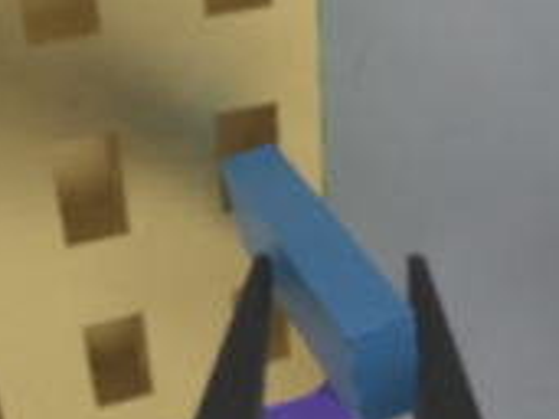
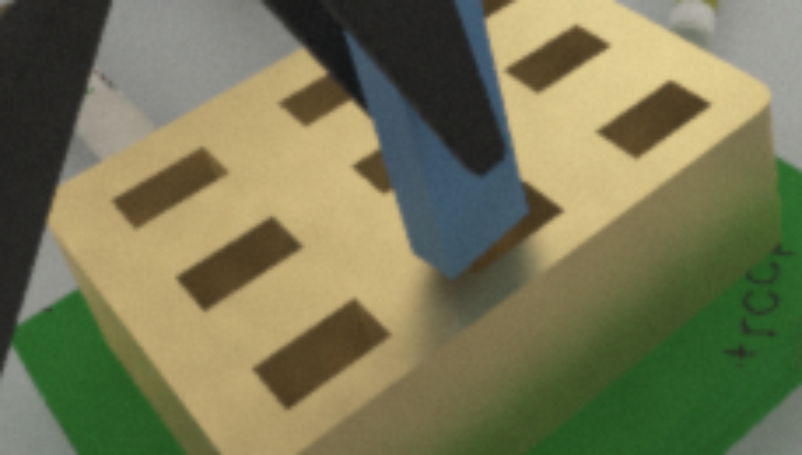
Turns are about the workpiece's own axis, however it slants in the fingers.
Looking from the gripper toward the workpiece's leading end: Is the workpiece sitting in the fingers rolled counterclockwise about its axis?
Yes
